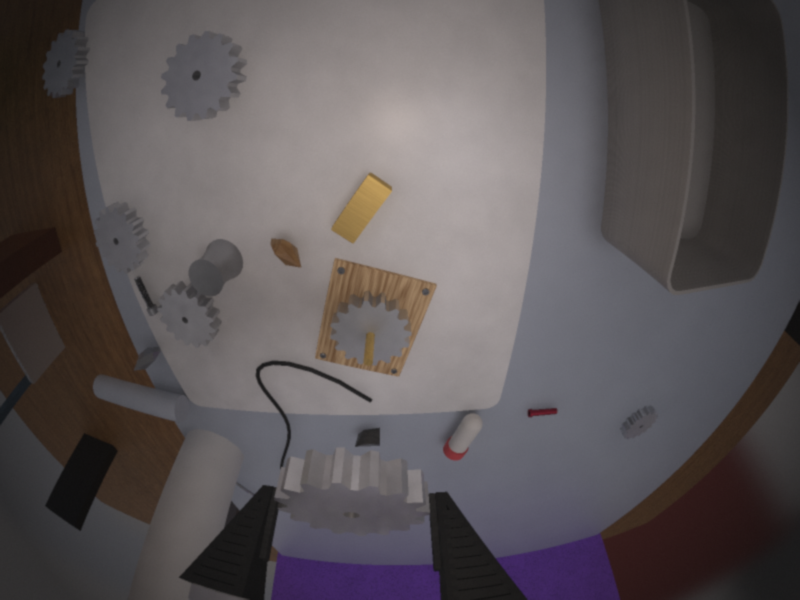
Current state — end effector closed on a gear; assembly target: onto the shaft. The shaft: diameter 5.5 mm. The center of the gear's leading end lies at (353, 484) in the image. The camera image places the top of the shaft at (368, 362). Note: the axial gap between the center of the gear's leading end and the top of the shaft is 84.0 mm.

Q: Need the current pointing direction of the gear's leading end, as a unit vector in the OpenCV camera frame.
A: [-0.02, -0.53, 0.85]
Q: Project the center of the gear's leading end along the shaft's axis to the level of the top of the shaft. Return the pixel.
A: (366, 338)
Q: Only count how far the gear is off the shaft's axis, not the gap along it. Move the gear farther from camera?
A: Yes
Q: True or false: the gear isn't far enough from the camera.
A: True
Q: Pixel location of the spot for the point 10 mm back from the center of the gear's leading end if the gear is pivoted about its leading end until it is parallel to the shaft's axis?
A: (351, 510)
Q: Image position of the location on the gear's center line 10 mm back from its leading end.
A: (351, 510)
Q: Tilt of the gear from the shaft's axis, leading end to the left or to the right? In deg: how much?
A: 0 degrees
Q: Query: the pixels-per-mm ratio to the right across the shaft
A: 1.8
